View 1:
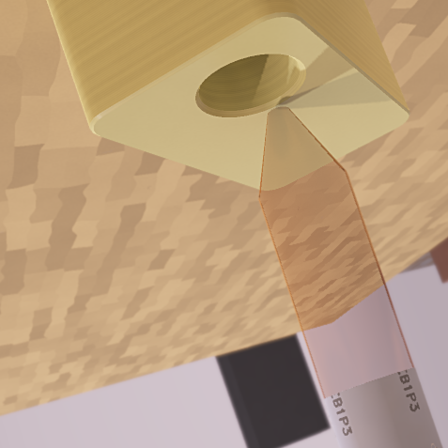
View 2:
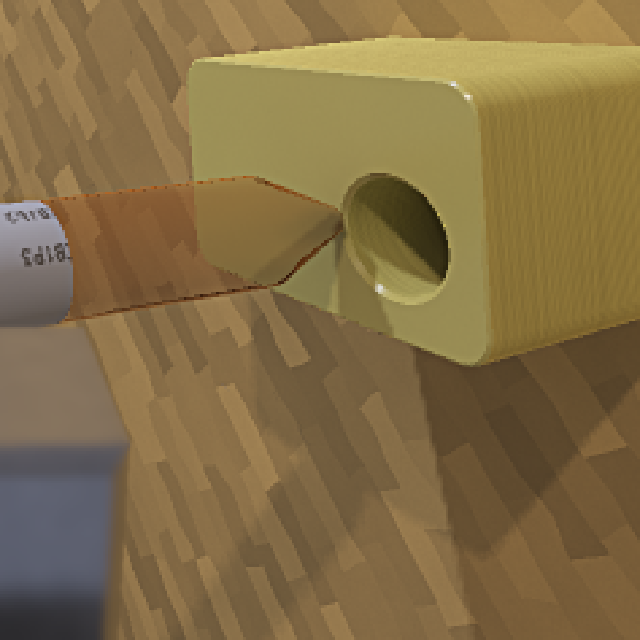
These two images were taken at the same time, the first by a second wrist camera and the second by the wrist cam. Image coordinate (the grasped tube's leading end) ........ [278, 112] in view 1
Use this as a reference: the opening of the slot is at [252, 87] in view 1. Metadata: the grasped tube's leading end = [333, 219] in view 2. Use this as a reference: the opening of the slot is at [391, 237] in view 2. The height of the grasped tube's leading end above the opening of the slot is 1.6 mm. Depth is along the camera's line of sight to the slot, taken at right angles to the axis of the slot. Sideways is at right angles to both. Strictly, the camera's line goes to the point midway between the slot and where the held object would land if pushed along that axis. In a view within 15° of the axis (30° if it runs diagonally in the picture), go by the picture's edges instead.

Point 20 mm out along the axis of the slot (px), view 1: [285, 175]
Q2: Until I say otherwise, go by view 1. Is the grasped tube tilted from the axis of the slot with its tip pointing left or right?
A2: Right
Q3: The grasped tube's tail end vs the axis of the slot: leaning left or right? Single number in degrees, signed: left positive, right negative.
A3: 2.1
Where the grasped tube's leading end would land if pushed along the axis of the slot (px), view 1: [276, 105]
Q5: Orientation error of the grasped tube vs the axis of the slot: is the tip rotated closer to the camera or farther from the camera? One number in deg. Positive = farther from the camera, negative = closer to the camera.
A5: -1.2
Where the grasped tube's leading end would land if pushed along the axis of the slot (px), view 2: [340, 218]
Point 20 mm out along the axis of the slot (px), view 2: [303, 256]
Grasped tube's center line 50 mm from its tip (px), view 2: [105, 252]
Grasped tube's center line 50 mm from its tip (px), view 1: [351, 327]
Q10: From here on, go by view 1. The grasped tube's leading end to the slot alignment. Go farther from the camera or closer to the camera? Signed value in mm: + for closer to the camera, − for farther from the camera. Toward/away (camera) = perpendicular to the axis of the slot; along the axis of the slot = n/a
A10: 11
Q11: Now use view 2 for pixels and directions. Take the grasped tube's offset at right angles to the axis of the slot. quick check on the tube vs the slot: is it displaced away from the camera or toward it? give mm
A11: away from the camera, 10 mm
